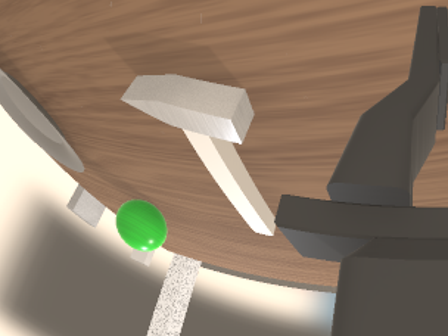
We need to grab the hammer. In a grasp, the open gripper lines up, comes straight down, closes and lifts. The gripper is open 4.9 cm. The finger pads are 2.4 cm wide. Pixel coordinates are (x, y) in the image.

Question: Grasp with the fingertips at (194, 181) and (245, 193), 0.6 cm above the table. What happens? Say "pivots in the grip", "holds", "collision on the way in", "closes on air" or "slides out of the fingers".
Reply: collision on the way in
